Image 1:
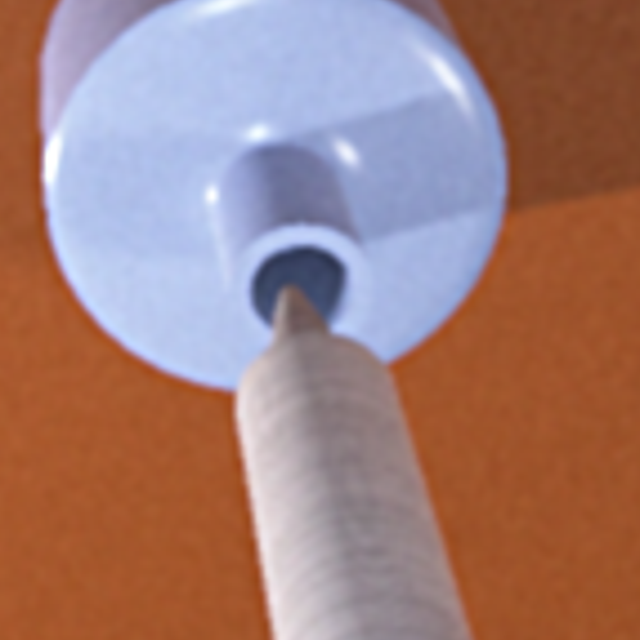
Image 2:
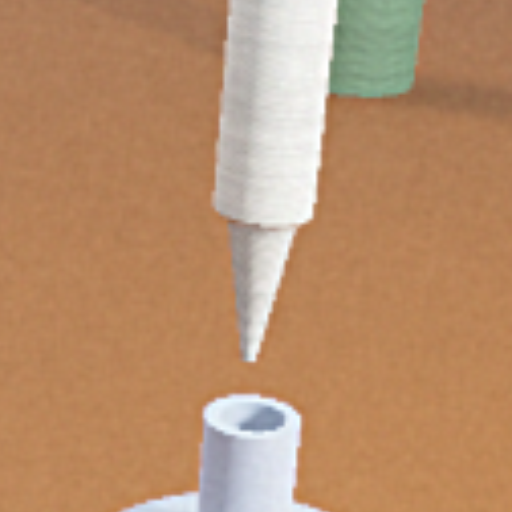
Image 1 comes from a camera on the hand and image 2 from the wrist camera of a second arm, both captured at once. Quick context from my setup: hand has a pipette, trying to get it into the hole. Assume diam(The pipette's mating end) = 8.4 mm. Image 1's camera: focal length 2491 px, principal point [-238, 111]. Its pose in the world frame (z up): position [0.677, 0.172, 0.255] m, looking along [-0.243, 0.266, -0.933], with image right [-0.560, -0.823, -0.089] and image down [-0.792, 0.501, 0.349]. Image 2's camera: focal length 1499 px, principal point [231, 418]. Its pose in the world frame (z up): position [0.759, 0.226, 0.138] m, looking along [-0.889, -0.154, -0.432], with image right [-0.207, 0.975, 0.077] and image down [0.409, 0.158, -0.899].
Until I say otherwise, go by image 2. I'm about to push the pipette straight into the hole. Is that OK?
Not yet. Shift the pipette 1.2 mm to the right and 4.6 mm further from the camera. Then push it straight in.
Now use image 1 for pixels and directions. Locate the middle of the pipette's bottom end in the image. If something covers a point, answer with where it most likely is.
[290, 294]
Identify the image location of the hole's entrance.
[301, 291]
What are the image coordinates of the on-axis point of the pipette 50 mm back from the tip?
[367, 619]
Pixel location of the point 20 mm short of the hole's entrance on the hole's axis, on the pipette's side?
[329, 395]
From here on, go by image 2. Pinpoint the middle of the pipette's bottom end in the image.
[248, 359]
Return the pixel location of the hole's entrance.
[252, 416]
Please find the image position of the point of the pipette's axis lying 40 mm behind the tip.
[280, 33]
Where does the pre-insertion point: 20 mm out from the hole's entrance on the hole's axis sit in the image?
[266, 270]
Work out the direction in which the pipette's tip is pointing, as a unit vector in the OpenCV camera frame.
[-0.08, 0.89, 0.44]
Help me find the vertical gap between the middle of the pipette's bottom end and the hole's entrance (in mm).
9.9 mm
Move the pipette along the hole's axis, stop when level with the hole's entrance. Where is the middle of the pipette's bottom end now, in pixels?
[241, 431]
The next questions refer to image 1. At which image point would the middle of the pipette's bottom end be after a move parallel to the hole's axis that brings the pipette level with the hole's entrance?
[278, 246]
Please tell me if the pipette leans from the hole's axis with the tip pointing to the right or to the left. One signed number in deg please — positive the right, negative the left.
1
